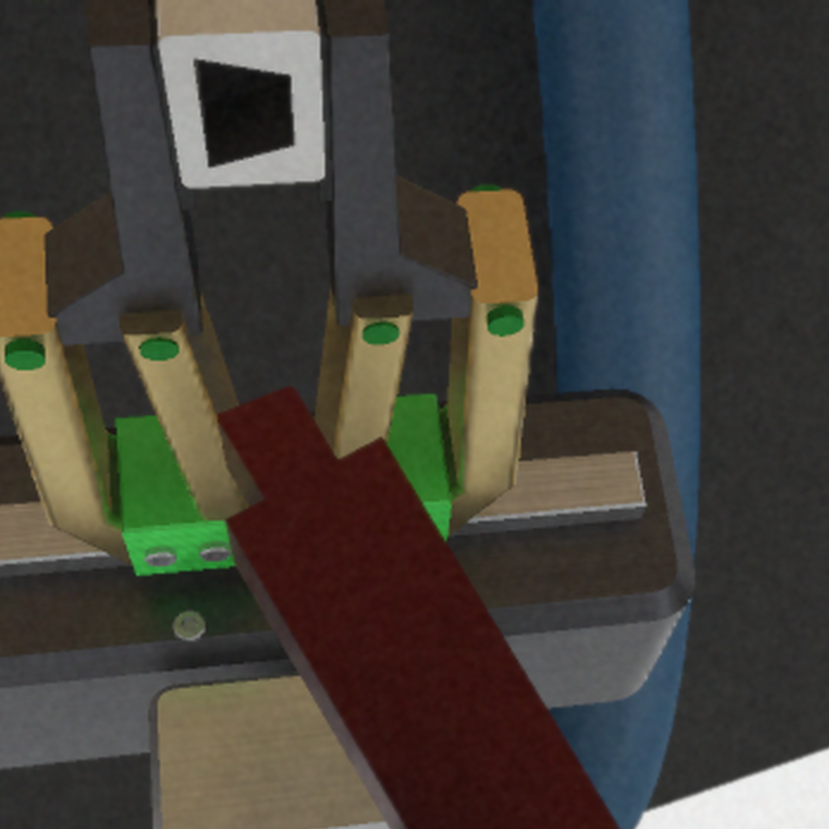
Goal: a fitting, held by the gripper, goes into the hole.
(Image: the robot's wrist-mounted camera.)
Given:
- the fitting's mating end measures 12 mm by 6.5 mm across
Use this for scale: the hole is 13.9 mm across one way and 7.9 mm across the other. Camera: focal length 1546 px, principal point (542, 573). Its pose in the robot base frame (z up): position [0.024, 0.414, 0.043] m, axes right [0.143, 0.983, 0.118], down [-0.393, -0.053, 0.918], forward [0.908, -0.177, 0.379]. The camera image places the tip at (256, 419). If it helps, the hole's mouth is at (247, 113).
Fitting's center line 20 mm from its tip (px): (386, 638)
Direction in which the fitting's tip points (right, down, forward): [-0.52, -0.85, 0.12]
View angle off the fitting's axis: 73°
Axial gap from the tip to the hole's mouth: 31.3 mm
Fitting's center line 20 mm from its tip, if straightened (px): (277, 658)
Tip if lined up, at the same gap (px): (276, 426)
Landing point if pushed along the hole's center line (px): (228, 104)

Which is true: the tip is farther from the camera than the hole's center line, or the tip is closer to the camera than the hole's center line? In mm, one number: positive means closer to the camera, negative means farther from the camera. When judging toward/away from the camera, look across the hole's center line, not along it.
1.2

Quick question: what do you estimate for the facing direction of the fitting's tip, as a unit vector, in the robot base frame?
[0.37, -0.49, -0.79]

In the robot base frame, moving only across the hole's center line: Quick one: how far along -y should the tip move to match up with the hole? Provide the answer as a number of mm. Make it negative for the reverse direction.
-1.1

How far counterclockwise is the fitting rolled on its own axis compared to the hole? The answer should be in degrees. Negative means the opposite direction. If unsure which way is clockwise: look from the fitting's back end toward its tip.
2

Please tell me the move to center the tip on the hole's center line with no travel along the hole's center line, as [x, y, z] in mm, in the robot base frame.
[1.3, 1.1, 1.0]

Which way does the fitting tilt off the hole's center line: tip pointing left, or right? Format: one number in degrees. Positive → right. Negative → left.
-24

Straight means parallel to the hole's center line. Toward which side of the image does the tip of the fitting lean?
Left

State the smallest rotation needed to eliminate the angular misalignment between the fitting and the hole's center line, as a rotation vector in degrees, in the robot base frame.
[12, -18, 16]

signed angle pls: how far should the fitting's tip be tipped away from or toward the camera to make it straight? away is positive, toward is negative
+12°
